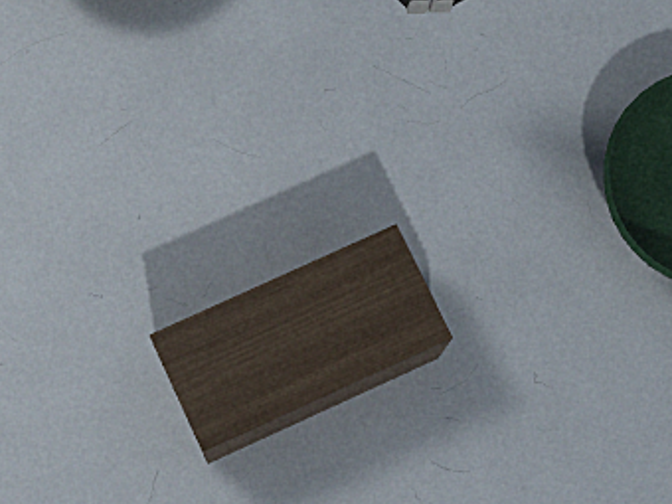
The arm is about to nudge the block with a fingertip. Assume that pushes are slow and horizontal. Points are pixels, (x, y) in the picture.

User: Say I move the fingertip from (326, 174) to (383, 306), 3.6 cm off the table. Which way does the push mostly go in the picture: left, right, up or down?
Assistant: down

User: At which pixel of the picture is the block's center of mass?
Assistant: (299, 347)

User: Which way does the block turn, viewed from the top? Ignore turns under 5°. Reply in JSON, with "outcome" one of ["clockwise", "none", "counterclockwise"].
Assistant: {"outcome": "clockwise"}
